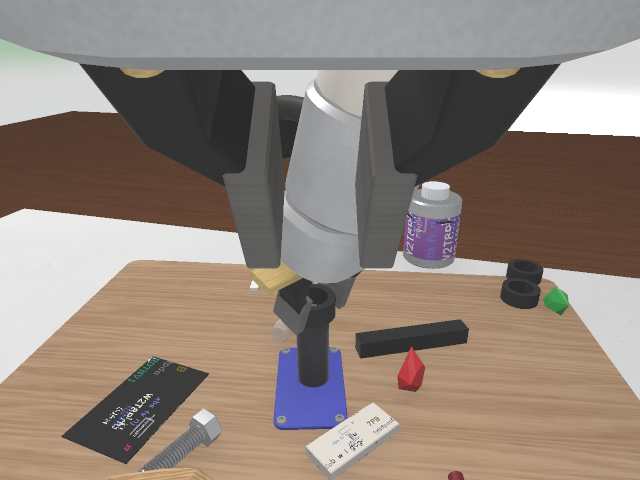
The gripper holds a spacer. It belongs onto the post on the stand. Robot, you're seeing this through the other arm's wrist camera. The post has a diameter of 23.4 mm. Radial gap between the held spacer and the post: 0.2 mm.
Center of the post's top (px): [312, 325]
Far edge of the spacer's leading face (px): [310, 300]
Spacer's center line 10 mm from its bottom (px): [310, 301]
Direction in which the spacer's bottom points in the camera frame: [0.01, 0.91, 0.42]
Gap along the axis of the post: 11.1 mm
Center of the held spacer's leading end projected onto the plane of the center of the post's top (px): [311, 327]
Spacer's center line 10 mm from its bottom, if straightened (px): [310, 301]
